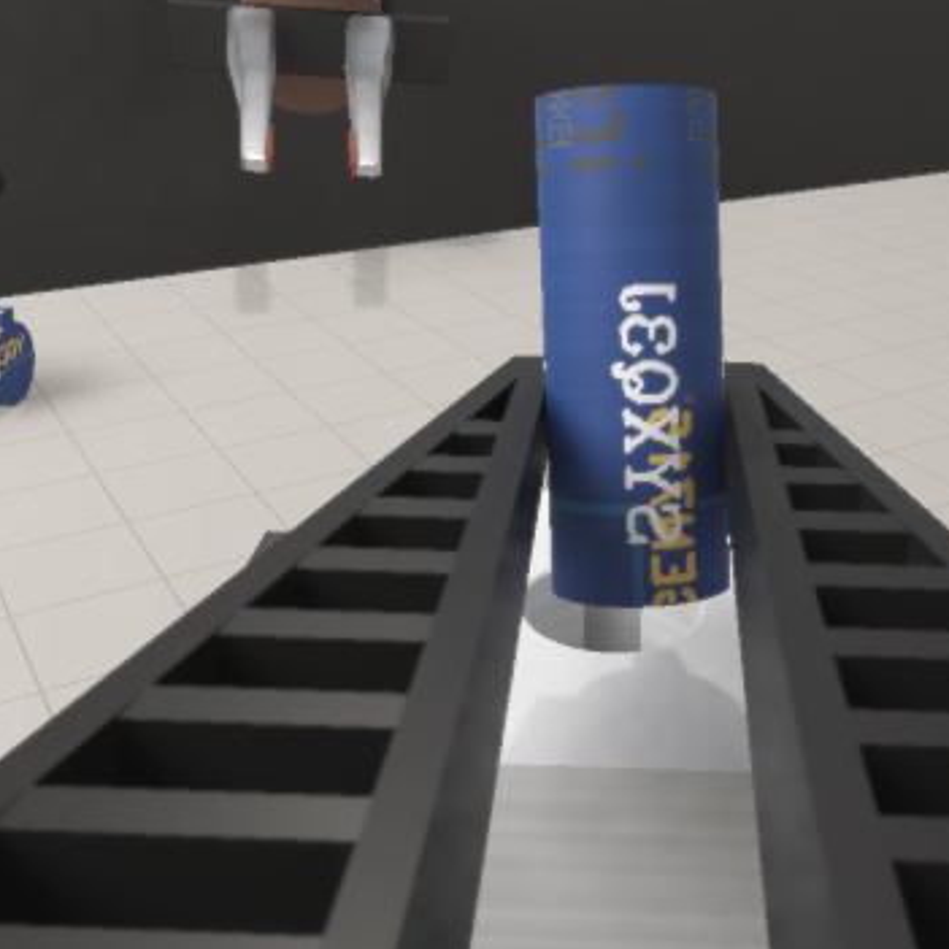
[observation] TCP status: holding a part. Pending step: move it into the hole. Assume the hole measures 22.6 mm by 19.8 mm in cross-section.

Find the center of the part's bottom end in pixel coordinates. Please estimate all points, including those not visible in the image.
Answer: (640, 585)

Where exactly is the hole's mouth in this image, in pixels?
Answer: (611, 601)

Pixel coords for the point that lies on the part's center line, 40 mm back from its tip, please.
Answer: (627, 172)

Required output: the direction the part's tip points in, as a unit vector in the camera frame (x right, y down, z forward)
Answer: [0.03, 1.00, 0.02]

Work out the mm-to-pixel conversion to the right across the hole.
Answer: 9.1

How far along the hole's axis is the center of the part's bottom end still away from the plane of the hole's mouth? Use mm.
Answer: 10 mm

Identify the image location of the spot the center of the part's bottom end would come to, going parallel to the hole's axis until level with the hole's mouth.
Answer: (637, 678)

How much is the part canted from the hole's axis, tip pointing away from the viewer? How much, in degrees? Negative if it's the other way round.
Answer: -16

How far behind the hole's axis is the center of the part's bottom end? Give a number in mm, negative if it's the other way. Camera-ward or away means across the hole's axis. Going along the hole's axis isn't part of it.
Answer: -15

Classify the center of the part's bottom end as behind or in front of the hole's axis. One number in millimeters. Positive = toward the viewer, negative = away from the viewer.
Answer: 15

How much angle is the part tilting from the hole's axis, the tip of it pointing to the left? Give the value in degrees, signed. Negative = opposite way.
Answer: -4

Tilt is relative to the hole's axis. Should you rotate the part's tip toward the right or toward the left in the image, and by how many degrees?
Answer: Toward the left, 4°
